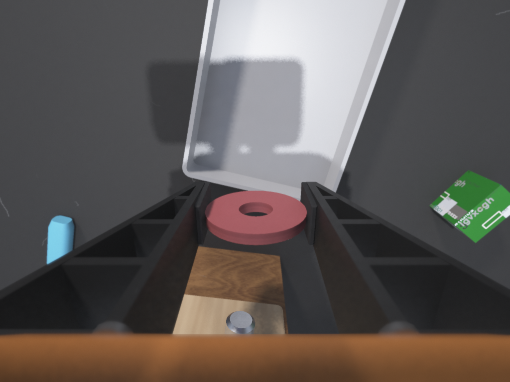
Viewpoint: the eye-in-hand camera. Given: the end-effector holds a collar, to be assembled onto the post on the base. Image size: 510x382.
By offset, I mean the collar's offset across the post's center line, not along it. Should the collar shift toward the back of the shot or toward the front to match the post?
Toward the front
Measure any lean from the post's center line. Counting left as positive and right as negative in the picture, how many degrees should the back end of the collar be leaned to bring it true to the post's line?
-7°
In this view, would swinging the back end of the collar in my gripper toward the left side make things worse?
Yes
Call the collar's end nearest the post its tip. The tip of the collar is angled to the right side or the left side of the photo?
It is angled to the right side.
